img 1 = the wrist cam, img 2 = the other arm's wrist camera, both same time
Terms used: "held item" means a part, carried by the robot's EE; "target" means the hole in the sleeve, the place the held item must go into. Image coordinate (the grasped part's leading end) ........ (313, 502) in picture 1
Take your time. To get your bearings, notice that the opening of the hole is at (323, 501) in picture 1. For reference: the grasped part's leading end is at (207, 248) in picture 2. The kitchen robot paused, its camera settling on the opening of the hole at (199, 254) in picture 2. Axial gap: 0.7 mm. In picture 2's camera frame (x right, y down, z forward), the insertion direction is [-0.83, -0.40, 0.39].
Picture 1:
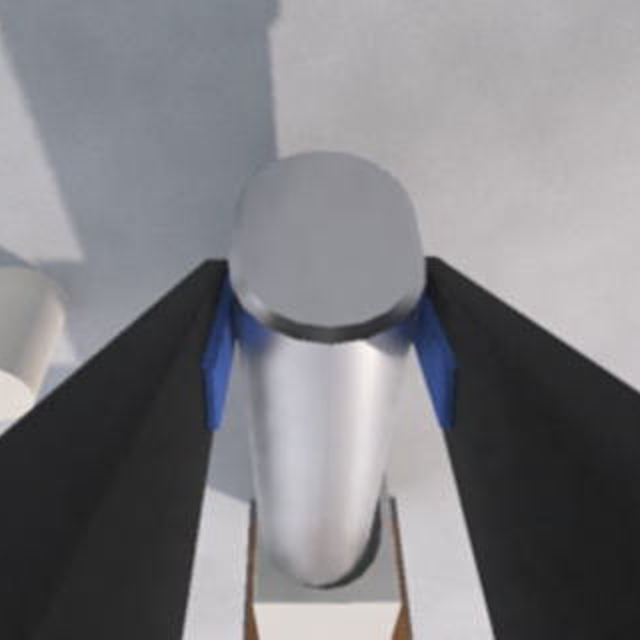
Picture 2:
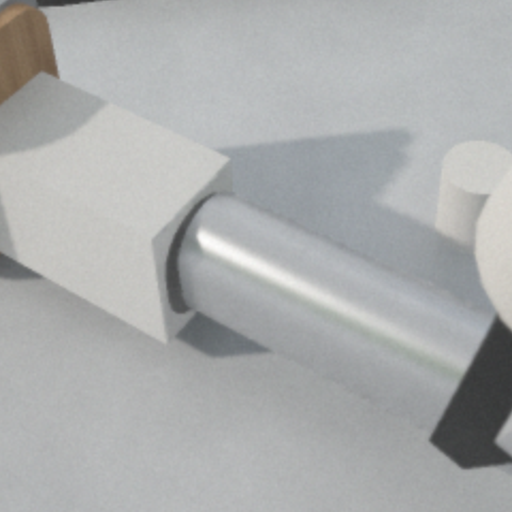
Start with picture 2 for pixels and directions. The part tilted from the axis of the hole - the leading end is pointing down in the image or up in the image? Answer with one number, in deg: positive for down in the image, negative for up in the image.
0.5

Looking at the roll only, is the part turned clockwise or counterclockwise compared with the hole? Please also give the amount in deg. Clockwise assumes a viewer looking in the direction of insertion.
clockwise, 0.3 deg

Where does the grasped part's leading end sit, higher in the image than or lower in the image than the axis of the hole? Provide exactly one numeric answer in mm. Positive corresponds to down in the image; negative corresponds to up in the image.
-1.9

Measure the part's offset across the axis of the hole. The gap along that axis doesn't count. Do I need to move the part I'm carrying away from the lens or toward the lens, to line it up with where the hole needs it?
I need to move it toward the lens.

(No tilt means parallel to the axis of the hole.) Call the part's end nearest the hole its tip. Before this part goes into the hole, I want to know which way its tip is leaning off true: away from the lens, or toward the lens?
Away from the lens

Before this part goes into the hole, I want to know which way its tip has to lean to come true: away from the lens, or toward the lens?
Toward the lens
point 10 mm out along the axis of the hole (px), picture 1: (324, 479)
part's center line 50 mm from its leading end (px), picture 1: (319, 372)
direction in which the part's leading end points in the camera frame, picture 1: [0.00, 0.76, 0.65]
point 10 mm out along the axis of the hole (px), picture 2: (237, 273)
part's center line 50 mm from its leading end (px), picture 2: (411, 348)
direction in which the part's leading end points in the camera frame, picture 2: [-0.82, -0.38, 0.43]
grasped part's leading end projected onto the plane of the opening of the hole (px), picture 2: (204, 247)
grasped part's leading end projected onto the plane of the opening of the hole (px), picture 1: (313, 503)

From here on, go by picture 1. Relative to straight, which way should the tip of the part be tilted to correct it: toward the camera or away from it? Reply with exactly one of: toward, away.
toward

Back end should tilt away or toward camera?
away
